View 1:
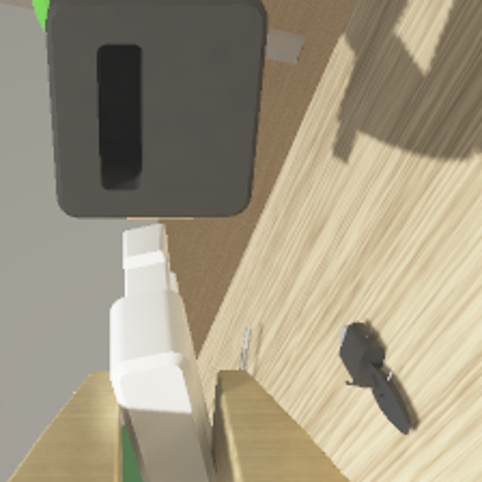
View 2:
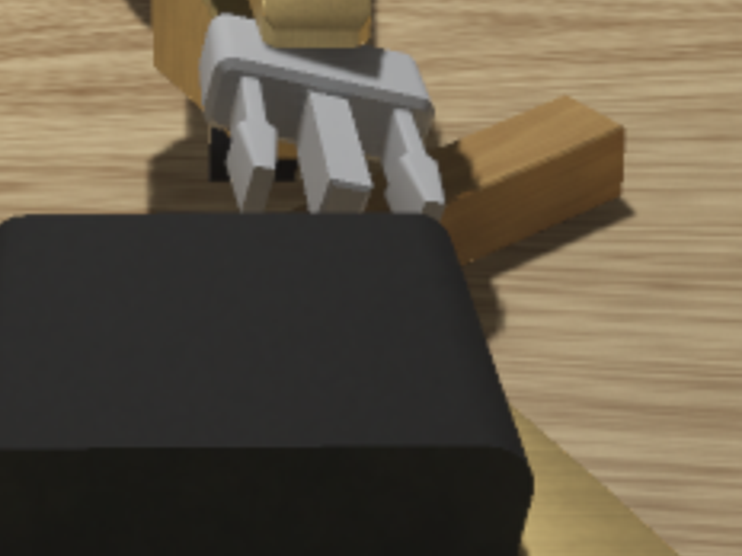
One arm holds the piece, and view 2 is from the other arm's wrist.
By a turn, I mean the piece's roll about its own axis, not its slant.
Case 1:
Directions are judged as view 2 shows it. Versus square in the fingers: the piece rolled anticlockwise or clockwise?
Clockwise
